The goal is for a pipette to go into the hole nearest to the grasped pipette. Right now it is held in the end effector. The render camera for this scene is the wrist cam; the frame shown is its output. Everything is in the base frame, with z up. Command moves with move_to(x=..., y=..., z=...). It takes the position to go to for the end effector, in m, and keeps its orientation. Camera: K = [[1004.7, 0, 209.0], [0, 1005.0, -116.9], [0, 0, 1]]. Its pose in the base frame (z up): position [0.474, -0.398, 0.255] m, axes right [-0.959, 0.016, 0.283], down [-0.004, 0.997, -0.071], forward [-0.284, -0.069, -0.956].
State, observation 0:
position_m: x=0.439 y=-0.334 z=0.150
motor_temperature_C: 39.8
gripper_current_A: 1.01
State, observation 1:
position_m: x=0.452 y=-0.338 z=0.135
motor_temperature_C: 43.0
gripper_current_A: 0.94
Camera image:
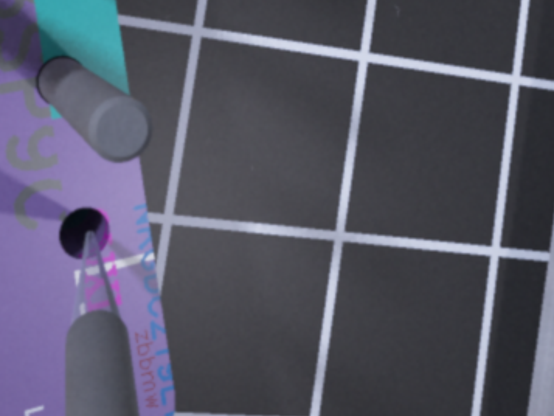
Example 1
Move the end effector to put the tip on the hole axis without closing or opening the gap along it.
move_to(x=0.452, y=-0.337, z=0.135)
